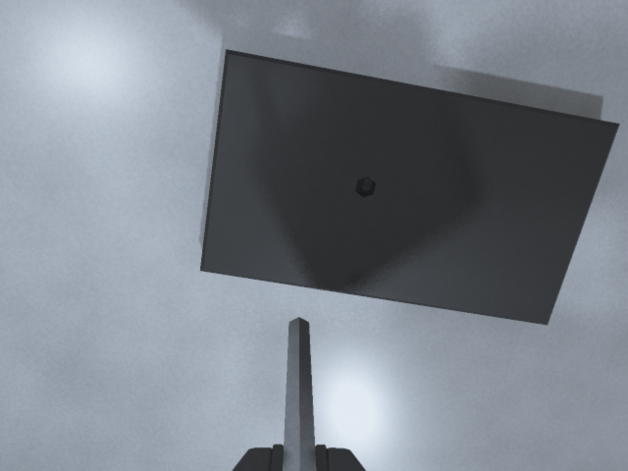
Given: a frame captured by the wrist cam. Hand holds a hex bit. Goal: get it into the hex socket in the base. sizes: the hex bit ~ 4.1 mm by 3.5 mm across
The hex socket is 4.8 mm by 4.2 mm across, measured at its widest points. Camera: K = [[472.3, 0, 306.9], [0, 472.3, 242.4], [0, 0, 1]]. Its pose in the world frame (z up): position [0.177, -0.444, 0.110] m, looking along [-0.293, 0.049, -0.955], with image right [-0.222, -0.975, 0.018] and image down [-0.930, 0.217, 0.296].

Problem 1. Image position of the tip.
(298, 326)
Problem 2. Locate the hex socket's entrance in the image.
(365, 187)
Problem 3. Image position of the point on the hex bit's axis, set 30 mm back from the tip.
(299, 450)
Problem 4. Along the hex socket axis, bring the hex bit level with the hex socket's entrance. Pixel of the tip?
(298, 269)
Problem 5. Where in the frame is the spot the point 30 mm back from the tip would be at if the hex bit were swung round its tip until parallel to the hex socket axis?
(299, 450)
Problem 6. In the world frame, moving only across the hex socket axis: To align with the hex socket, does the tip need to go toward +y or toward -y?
-y
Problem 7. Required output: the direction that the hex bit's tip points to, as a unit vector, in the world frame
[0.00, 0.00, -1.00]
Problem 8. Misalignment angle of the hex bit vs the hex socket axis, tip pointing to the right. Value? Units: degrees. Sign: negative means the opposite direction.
0
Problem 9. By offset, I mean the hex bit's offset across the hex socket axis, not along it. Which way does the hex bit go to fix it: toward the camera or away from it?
Toward the camera, 15 mm.
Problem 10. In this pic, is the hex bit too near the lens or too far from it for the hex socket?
Too far
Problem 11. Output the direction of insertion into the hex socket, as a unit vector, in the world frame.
[0.00, 0.00, -1.00]
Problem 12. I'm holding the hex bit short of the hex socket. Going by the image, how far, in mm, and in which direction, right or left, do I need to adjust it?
19 mm, right
